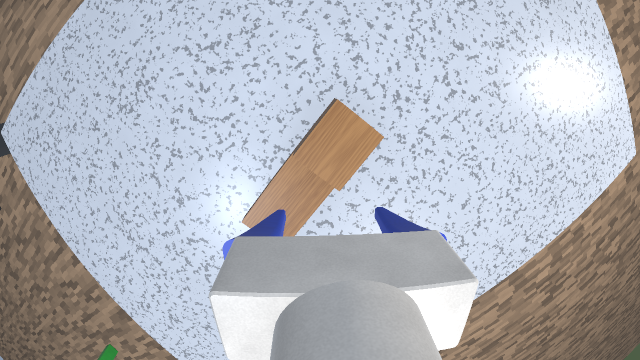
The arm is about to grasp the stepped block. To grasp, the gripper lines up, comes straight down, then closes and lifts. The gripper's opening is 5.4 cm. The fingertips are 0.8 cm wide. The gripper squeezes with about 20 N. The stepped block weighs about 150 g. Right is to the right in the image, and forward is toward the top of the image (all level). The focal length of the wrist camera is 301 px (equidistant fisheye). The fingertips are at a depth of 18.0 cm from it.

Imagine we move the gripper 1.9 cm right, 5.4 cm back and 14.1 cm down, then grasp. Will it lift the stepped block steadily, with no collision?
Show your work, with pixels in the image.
Open fingertips: (314, 208) and (363, 207)
Their height above the table: 1.0 cm
Way in: a finger hits the stepped block at (313, 207).
Answer: No

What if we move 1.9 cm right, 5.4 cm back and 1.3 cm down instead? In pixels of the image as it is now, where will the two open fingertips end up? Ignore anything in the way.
(316, 275) and (390, 271)

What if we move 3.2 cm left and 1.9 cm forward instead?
(230, 185) and (322, 183)
